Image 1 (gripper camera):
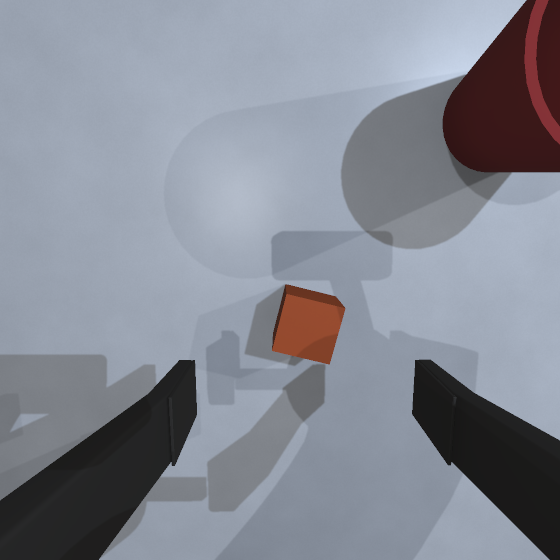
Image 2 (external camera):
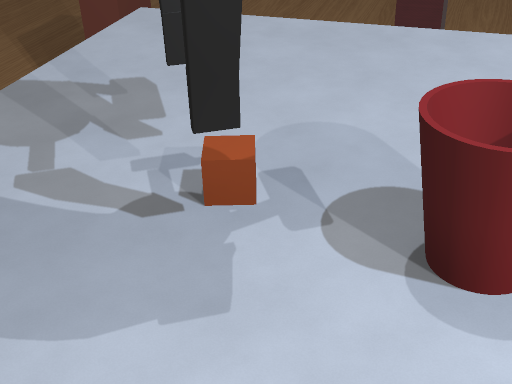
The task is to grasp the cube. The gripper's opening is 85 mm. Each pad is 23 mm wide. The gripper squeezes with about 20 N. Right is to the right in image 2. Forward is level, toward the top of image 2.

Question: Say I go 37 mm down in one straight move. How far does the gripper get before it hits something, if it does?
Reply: All the way
